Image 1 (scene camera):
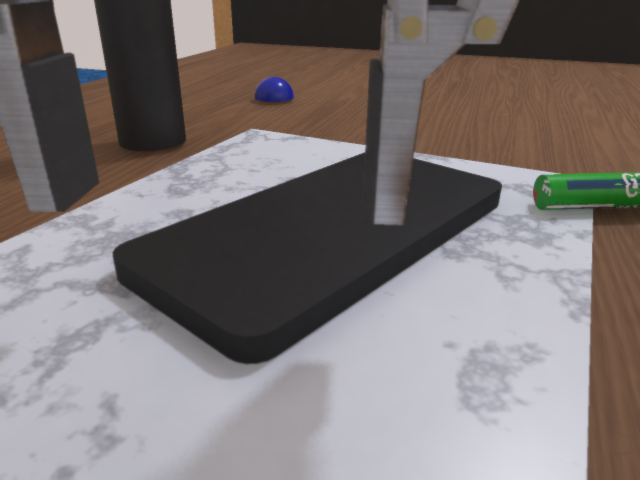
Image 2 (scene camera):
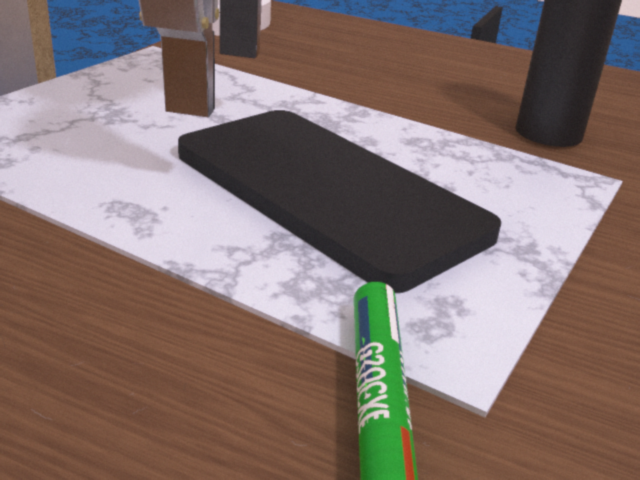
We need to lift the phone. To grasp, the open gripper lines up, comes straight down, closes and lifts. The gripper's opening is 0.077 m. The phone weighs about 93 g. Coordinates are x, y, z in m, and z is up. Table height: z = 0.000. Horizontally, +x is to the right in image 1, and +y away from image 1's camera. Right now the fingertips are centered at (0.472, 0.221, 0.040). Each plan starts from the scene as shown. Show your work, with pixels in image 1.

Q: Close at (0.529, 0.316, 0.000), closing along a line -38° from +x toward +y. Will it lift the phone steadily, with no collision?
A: Open fingertips: (319, 184) and (460, 226)
Their height above the table: 0.000 m
Way in: a finger hits the phone at (457, 215).
Answer: No.

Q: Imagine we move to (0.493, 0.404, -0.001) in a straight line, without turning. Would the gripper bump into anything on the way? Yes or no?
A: Path of the gripper's tip: (221, 201) to (310, 146)
Height above the table: 0.040 m to -0.001 m
After 0.141 m, a finger hits the phone at (375, 162).
Answer: Yes
